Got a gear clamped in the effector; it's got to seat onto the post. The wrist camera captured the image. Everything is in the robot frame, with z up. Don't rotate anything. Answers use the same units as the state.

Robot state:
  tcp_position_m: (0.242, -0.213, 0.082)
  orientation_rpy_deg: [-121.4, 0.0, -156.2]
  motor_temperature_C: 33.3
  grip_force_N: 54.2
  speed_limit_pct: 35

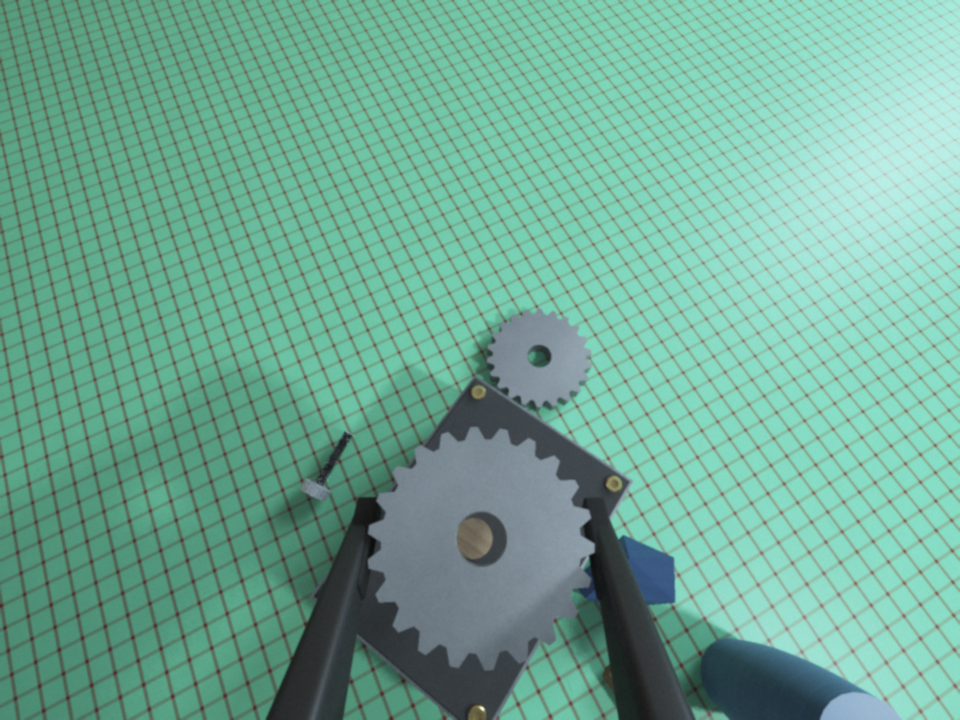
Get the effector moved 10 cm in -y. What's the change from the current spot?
(0.000, -0.100, 0.000)
